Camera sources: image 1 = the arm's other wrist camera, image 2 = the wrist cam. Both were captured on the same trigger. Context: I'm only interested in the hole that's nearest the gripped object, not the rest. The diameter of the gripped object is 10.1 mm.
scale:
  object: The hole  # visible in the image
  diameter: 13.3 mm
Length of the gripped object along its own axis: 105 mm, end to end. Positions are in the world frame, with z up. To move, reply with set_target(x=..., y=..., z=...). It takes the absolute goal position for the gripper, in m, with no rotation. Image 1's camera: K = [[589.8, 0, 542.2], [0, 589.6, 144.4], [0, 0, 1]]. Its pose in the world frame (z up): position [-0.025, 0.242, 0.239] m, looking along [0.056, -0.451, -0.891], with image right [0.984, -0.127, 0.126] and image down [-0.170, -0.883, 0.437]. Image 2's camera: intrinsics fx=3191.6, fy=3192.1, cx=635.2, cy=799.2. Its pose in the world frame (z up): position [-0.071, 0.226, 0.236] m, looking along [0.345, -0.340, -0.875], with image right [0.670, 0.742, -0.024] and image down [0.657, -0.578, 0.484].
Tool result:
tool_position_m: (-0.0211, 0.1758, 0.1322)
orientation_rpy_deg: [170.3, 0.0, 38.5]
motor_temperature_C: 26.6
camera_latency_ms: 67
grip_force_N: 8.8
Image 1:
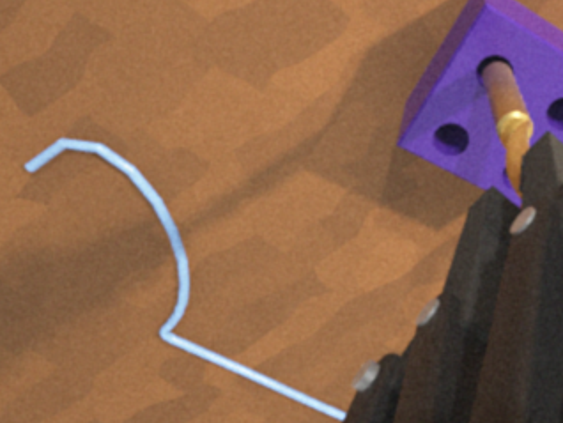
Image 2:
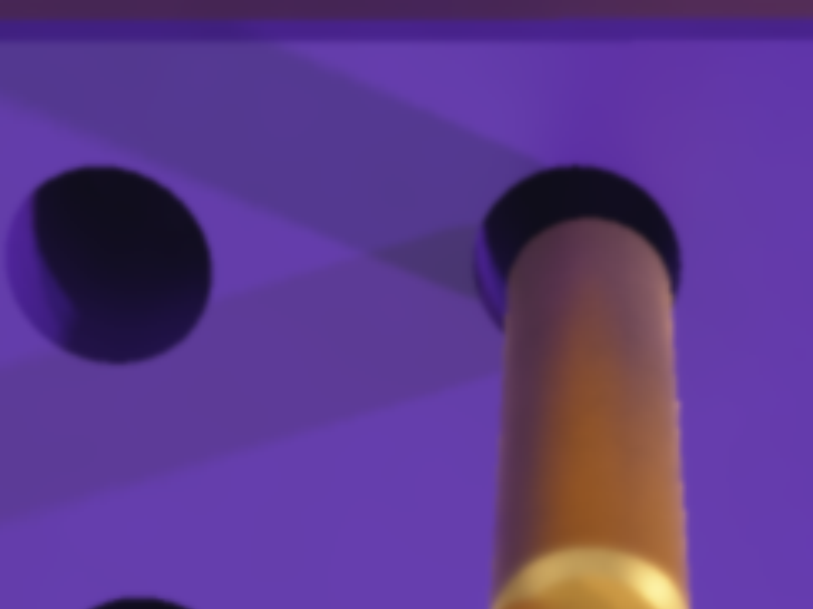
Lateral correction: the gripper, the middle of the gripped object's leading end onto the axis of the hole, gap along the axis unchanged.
set_target(x=-0.0218, y=0.1752, z=0.1322)
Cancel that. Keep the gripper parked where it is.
set_target(x=-0.0211, y=0.1758, z=0.1322)
